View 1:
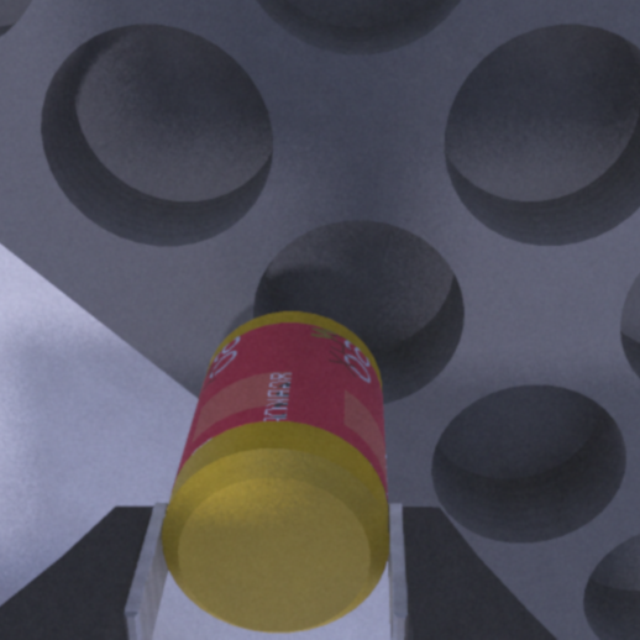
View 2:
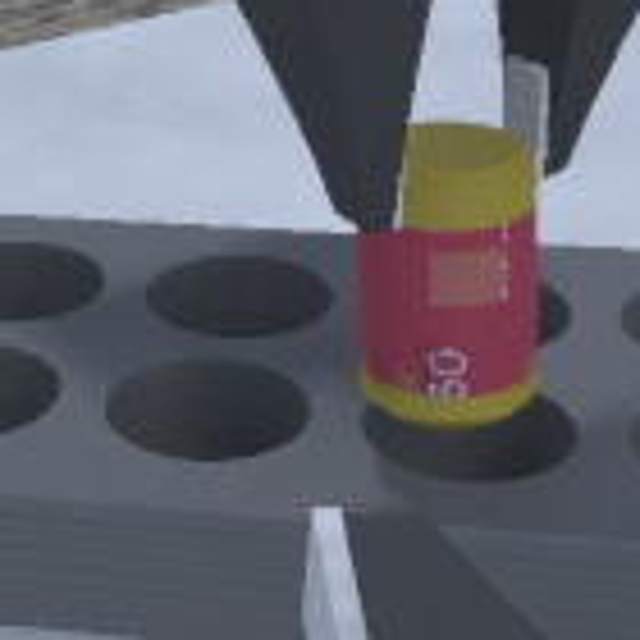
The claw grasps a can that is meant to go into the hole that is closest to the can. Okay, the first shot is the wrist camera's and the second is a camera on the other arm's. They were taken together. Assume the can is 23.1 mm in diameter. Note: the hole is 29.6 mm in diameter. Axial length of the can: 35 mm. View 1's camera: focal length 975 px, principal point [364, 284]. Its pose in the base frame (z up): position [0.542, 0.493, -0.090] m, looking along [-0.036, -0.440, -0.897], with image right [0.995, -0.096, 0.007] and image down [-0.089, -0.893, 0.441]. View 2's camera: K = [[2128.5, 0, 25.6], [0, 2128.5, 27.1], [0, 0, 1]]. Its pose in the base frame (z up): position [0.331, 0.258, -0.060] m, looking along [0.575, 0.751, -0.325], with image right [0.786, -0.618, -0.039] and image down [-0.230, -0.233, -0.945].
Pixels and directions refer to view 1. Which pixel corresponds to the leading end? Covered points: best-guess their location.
[294, 383]

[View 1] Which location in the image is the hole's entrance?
[358, 318]

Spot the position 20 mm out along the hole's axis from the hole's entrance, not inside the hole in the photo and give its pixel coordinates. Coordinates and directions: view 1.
[359, 395]

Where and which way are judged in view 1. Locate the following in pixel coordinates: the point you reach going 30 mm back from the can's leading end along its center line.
[278, 524]

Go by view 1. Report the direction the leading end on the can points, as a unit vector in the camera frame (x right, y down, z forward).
[-0.01, -0.40, 0.92]

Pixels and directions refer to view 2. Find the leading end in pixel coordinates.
[447, 394]

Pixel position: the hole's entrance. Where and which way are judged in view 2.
[468, 426]

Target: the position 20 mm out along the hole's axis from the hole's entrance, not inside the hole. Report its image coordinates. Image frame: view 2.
[472, 296]

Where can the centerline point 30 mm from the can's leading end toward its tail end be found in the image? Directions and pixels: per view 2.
[445, 184]

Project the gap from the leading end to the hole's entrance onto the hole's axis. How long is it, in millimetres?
9.9 mm

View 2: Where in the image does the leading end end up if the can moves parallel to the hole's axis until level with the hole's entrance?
[445, 459]

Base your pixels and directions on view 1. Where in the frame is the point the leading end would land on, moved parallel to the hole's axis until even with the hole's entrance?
[298, 346]

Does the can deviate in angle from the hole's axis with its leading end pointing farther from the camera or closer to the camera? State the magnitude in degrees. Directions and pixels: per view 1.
farther, 3°

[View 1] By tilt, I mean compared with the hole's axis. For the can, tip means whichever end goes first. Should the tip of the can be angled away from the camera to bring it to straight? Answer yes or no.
no

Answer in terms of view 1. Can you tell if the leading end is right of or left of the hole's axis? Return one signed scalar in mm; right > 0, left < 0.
-8.3

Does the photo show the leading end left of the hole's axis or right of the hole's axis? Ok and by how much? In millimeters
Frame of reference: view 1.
left, 8.3 mm

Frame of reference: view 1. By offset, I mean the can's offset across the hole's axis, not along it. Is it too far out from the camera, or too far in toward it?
Too far out from the camera, 5.1 mm.

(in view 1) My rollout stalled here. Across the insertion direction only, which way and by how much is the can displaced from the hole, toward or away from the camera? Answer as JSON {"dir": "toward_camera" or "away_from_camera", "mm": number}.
{"dir": "away_from_camera", "mm": 5.1}
